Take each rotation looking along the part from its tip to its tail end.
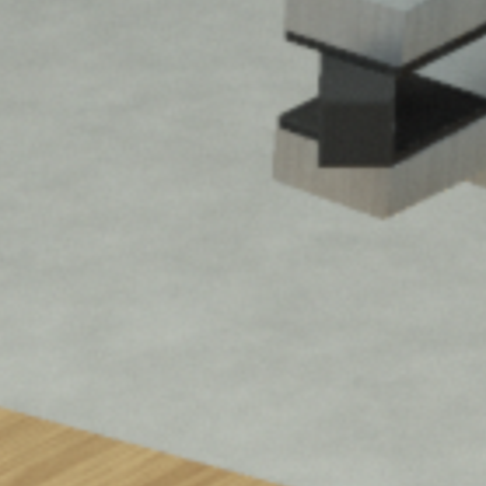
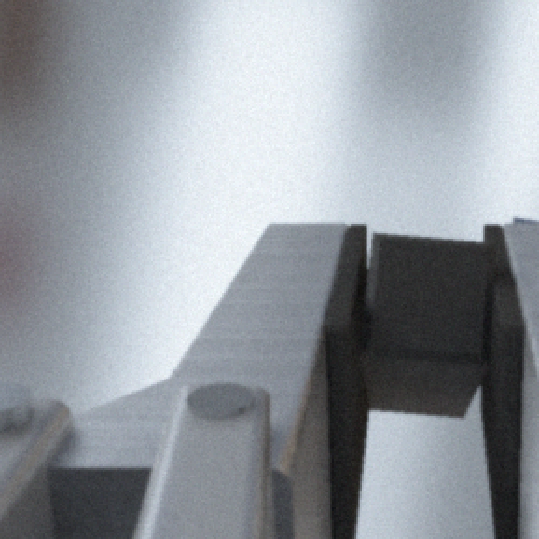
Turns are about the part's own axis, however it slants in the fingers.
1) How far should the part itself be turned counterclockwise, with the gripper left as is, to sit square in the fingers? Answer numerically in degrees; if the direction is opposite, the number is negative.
-4
